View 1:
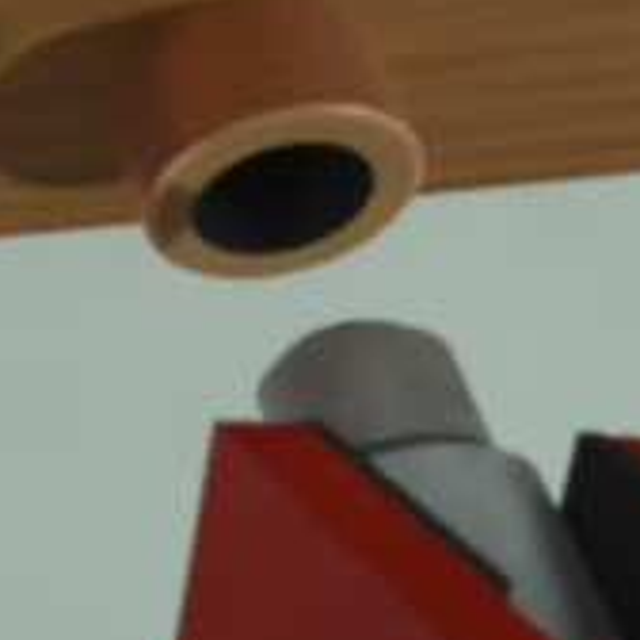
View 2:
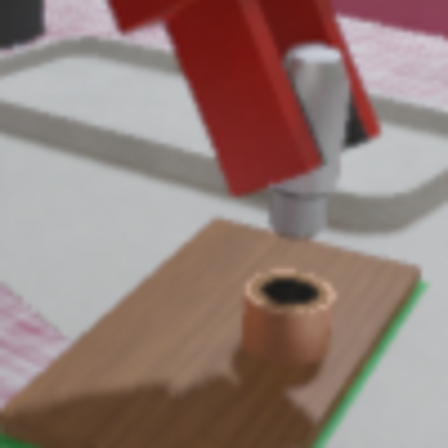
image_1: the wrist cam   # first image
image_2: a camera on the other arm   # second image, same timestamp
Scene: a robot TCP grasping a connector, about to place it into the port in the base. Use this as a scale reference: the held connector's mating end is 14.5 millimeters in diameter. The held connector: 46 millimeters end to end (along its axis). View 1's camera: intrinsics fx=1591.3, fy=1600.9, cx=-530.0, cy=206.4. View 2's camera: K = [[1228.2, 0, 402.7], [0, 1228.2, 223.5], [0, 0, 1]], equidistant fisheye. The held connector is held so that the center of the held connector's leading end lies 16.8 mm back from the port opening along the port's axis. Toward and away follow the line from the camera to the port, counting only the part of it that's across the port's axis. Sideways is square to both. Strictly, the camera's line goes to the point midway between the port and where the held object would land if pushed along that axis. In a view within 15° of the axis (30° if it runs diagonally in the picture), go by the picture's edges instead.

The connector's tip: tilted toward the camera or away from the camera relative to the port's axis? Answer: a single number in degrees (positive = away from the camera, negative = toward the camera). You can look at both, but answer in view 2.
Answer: -0.3
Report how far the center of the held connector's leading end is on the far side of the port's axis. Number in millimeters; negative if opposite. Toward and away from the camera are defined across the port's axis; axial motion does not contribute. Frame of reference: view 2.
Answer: -0.1
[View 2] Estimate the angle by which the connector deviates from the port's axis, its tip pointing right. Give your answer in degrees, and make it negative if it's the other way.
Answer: -0.3
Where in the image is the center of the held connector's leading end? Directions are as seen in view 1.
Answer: (343, 357)
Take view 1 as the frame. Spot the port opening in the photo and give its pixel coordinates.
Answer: (281, 200)
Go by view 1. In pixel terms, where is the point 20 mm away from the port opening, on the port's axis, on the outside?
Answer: (357, 390)
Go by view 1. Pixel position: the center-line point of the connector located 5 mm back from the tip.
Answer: (365, 409)
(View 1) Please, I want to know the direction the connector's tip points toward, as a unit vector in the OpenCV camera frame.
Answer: [0.03, -0.75, 0.66]
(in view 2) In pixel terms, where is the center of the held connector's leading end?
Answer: (295, 231)
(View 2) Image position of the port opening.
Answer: (290, 291)
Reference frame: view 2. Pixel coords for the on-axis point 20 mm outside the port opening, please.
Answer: (297, 219)
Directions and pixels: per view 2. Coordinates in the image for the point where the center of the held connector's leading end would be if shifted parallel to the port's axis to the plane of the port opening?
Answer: (290, 291)
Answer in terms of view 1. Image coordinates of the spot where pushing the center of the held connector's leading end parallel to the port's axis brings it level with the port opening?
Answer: (280, 200)
